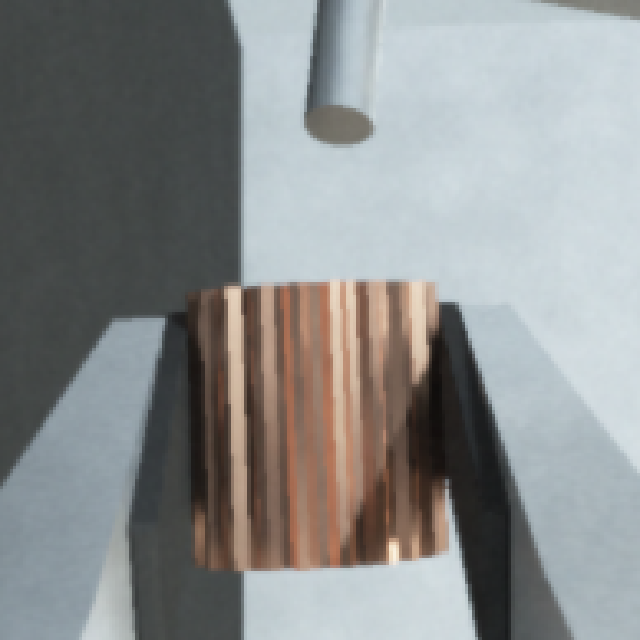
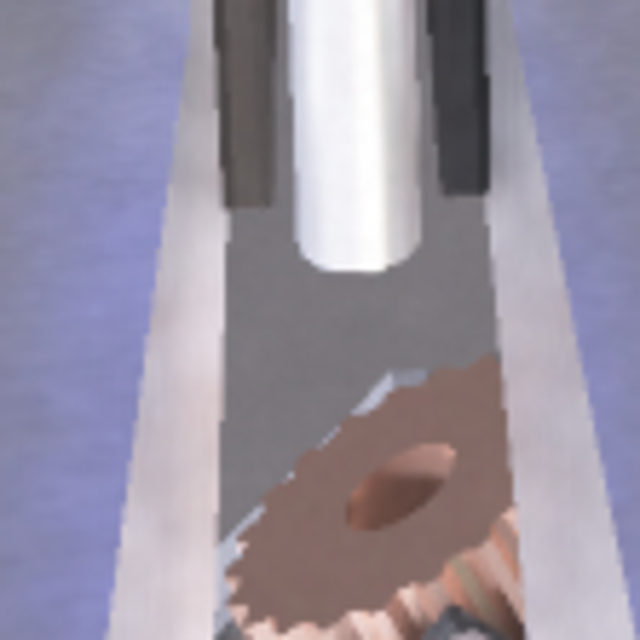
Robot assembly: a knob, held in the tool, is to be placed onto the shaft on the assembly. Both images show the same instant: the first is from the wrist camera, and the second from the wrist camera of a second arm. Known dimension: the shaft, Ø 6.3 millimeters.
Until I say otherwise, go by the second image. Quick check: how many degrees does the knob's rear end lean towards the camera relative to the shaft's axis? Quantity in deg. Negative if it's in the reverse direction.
5.6

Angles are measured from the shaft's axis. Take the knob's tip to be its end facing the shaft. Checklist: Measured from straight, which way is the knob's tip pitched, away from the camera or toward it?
The tip is pitched 5.6° away from the camera.

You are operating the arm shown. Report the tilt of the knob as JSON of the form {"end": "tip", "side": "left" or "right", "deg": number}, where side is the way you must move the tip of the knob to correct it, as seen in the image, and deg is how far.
{"end": "tip", "side": "right", "deg": 26.5}

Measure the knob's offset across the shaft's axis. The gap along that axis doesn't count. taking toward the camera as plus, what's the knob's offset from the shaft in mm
-1.0 mm

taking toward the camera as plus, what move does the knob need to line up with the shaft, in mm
+1.0 mm
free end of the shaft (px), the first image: (338, 126)
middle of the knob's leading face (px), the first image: (312, 289)
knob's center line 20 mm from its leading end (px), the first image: (321, 529)
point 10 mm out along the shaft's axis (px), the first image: (328, 221)
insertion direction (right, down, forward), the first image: [0.05, -0.84, 0.54]
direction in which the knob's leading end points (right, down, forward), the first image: [-0.05, -0.99, 0.11]
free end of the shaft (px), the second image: (359, 238)
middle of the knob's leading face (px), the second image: (399, 487)
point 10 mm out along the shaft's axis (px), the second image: (365, 405)
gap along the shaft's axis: 15.8 mm
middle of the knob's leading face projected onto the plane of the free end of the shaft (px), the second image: (391, 225)
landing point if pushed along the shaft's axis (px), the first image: (328, 136)

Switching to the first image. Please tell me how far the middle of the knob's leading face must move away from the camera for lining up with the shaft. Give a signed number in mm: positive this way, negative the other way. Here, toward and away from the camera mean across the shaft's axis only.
-1.7

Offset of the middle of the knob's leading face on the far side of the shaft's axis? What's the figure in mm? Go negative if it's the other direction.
1.7

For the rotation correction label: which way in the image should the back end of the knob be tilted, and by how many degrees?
Left, 8.1°
